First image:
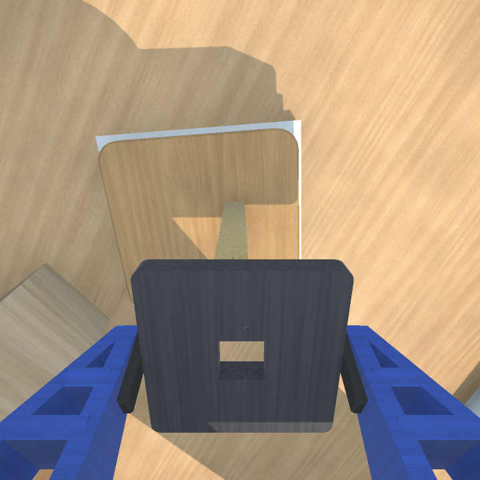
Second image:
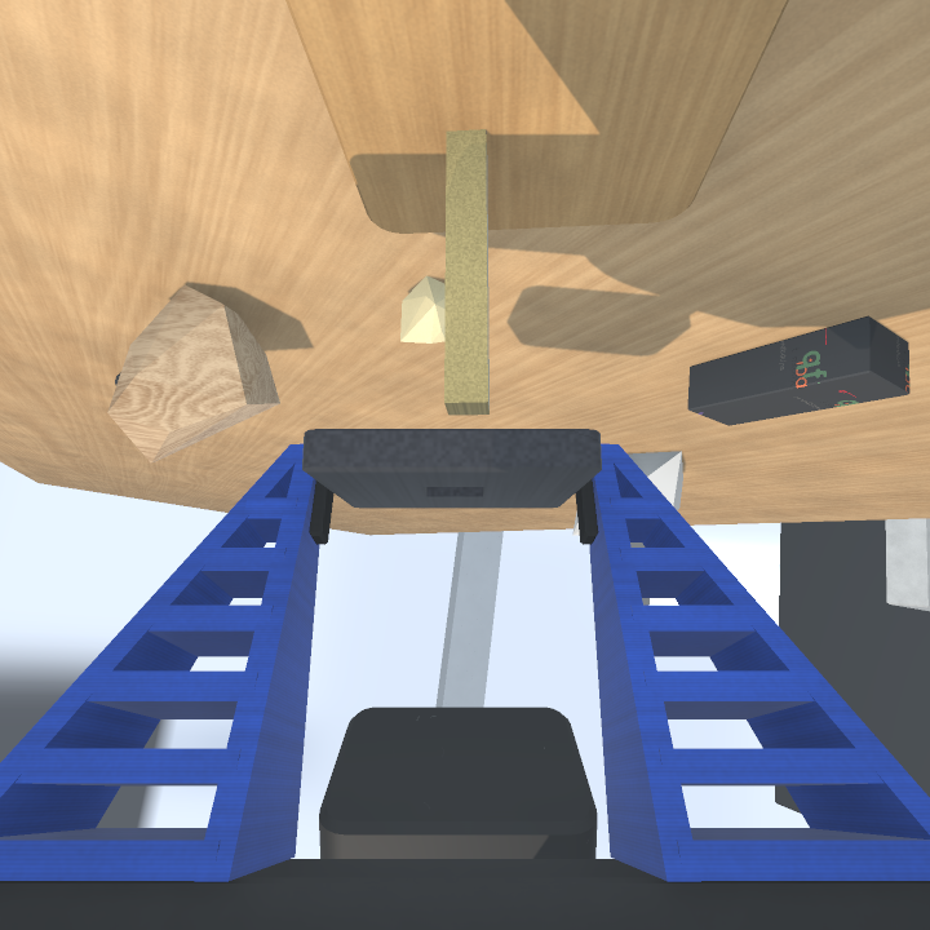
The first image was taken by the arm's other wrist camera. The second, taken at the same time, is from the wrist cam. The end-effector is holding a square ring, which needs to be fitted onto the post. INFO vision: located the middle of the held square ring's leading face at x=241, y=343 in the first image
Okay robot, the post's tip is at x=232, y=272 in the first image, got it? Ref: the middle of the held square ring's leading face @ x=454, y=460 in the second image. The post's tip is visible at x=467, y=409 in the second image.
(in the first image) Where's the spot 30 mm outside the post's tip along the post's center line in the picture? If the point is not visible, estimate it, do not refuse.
x=227, y=361
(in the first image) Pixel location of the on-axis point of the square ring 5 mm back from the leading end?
x=242, y=360
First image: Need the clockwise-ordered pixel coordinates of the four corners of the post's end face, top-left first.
x=214, y=258, x=247, y=255, x=249, y=285, x=217, y=287
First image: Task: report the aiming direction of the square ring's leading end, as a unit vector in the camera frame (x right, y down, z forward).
[0.00, -0.35, 0.94]
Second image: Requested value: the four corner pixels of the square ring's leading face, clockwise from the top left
x=300, y=428, x=603, y=428, x=557, y=482, x=355, y=482
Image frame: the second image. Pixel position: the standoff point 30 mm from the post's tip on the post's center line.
x=467, y=570
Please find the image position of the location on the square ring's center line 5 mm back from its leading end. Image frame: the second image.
x=454, y=490
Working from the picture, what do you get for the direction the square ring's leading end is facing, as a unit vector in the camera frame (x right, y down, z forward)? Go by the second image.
[0.00, -0.98, 0.21]
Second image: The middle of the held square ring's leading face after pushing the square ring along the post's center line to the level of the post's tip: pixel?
x=454, y=389
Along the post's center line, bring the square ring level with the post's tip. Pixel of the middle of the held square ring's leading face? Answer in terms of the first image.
x=241, y=311
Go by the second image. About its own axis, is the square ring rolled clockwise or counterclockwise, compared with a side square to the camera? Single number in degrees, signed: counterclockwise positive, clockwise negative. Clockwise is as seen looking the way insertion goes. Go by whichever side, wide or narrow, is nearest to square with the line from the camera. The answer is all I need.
1.0
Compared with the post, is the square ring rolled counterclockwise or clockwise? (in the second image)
clockwise
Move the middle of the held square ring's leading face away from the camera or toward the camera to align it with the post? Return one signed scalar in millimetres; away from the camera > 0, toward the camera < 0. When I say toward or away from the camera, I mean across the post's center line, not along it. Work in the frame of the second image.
11.0
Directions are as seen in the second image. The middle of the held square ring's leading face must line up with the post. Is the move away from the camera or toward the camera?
away
